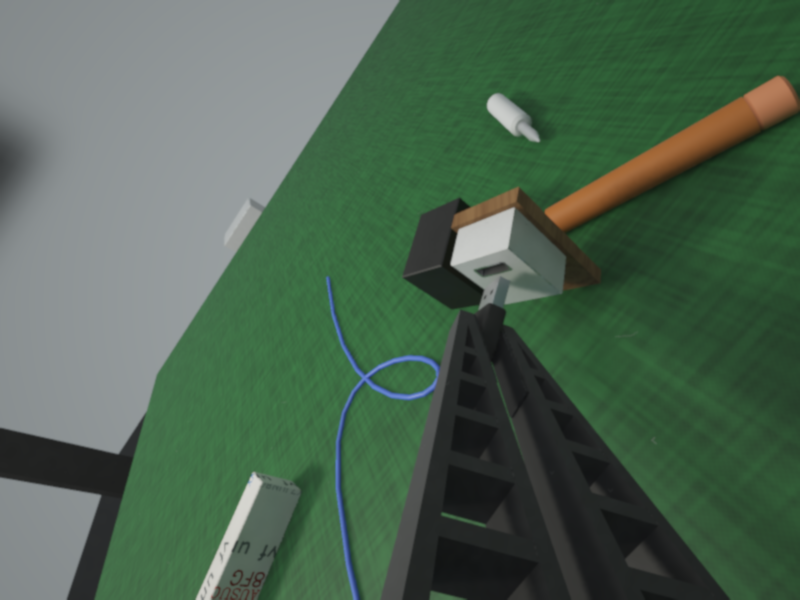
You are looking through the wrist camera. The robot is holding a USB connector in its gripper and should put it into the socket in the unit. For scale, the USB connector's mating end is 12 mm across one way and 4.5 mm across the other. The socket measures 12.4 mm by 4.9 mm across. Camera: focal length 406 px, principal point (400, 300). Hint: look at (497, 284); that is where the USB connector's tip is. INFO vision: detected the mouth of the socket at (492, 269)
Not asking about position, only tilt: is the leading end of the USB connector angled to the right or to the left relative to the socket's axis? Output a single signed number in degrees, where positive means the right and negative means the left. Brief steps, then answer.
Leading end at (497, 284)
20 mm back along its center line: (483, 332)
If it were straight, that would be at (488, 334)
The difference has a component of 5.4 px to the left
At about 2.96 px/mm, that's 5.4 / 2.96 = 1.8 mm
Its rear end leans asin(1.8 / 20) = 5° that way, so its leading end points to the right
Final answer: 5
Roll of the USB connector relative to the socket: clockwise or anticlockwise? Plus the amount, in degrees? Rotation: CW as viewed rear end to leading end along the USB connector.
26 deg anticlockwise
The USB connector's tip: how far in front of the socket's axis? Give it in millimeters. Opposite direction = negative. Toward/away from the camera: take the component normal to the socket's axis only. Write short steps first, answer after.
Leading end at (497, 284), socket at (492, 269)
Gap along the axis ≈ 3.7 mm
Pushed straight in, it lands at (499, 275)
Its miss has a component of 4.7 px away from the viewer
Scale that way ≈ 1.38 px/mm
Offset = 4.7 / 1.38 = 3.4 mm
Final answer: -3.4
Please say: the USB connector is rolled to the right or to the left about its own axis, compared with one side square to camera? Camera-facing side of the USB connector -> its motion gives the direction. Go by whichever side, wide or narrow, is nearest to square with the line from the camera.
Right
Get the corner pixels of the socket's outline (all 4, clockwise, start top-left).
(475, 270), (502, 262), (510, 269), (483, 276)
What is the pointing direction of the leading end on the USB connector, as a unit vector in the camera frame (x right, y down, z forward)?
[0.34, -0.84, 0.41]
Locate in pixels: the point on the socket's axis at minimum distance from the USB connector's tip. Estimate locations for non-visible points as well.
(490, 278)
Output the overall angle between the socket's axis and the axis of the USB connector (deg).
6
